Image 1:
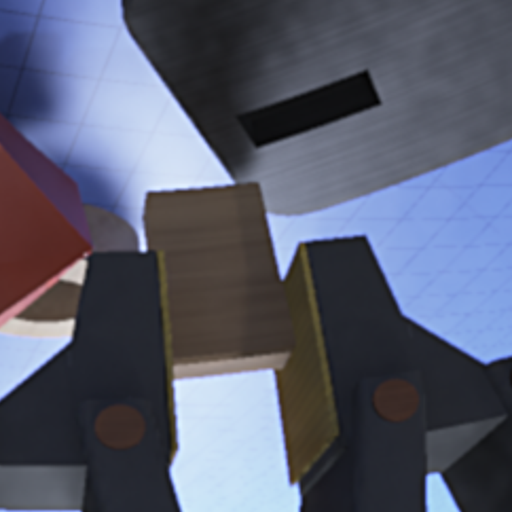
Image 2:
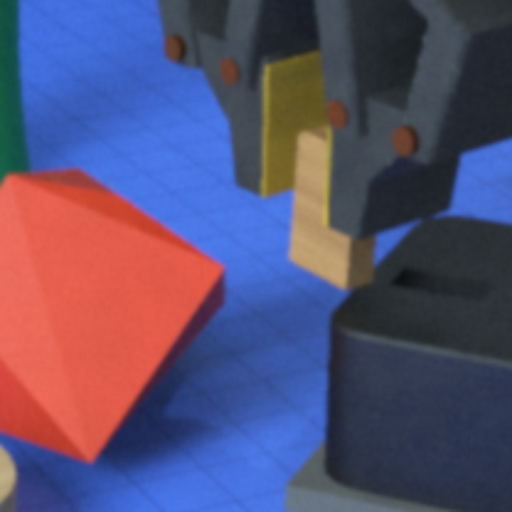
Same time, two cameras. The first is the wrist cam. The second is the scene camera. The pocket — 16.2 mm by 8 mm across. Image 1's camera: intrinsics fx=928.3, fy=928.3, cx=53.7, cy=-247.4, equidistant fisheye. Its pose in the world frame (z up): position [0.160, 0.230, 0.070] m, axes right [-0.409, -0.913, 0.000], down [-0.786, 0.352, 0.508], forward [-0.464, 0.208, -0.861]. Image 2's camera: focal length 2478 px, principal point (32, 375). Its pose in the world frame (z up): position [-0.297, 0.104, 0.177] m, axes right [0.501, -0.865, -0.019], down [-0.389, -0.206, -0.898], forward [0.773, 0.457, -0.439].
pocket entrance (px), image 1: (310, 111)
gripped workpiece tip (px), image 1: (199, 197)
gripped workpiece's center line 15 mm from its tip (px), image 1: (217, 299)
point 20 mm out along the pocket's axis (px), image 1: (344, 257)
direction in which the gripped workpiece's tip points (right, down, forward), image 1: [-0.04, -0.49, 0.87]
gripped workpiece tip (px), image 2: (330, 273)
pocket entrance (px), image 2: (441, 284)
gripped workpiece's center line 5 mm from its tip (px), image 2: (332, 246)
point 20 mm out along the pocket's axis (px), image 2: (448, 173)
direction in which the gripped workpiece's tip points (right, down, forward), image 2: [-0.02, 0.89, 0.46]
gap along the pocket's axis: 1.9 mm
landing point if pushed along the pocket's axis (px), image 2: (329, 283)
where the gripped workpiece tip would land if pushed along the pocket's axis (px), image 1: (198, 185)
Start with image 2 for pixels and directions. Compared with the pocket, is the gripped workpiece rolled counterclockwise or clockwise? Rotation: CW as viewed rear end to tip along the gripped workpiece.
clockwise
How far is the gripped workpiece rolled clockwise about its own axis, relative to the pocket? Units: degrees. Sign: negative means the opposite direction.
+27
